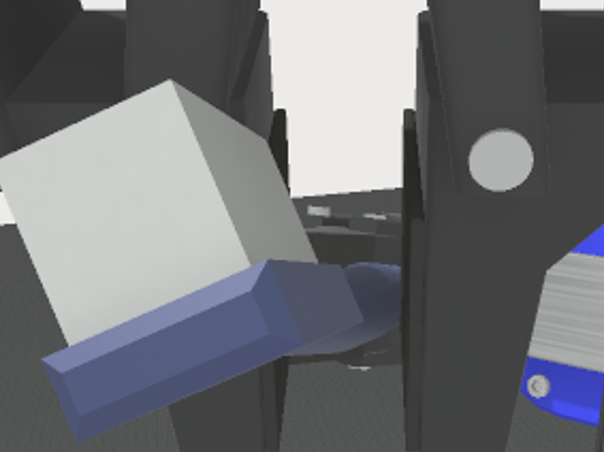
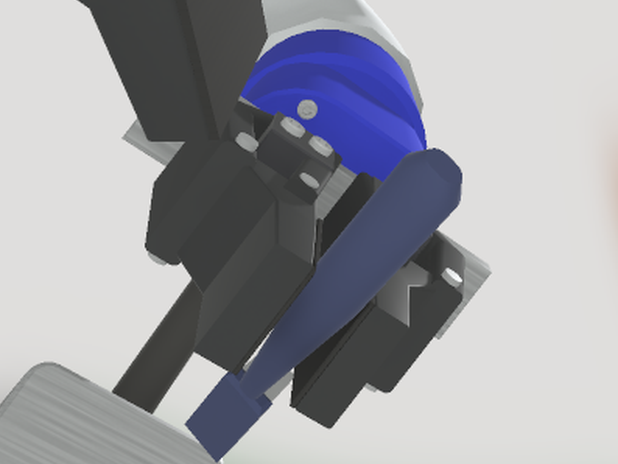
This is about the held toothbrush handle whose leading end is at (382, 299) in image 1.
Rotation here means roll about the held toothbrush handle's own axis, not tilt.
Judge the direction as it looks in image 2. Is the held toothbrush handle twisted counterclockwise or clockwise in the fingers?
clockwise
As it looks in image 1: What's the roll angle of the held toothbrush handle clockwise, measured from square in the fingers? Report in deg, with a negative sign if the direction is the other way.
-23.3
